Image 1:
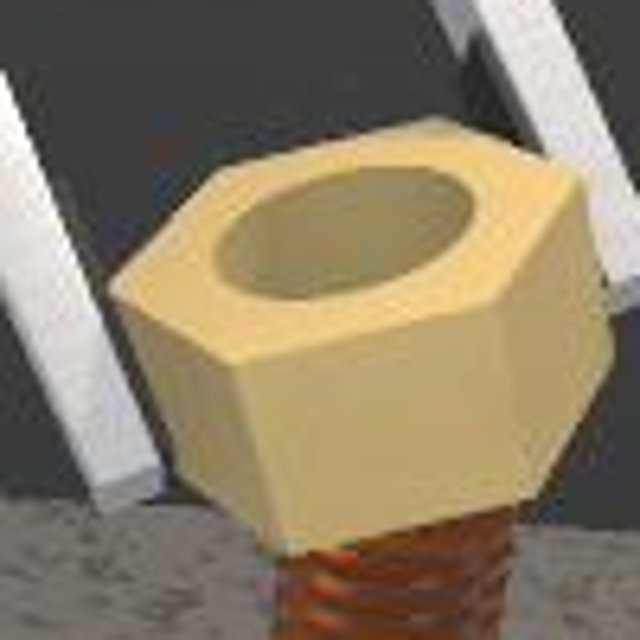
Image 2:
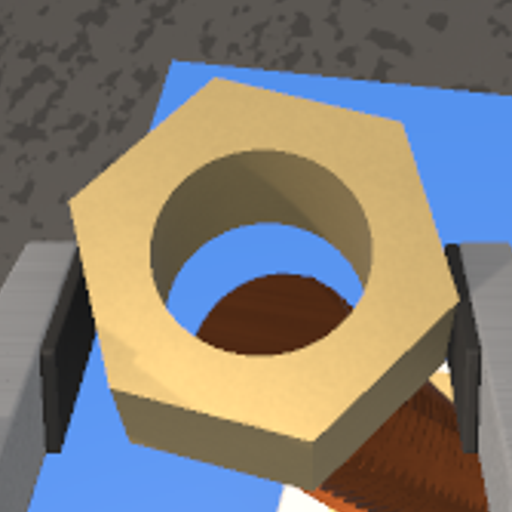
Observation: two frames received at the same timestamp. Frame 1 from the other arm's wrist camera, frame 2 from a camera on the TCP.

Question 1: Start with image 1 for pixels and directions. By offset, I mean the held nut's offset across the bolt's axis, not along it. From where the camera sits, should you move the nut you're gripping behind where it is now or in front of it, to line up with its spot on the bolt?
Behind
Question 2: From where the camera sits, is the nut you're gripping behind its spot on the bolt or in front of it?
In front
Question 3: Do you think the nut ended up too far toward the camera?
Yes
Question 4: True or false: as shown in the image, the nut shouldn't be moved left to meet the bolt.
True
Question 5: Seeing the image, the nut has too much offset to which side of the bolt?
The left
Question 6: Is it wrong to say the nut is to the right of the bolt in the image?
Yes
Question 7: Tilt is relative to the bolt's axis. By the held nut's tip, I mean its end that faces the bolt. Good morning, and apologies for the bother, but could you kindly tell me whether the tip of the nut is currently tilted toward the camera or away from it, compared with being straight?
Away
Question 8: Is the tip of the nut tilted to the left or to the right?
The tip is tilted to the right.
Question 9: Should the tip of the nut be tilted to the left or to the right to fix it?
The tip should be tilted to the left.
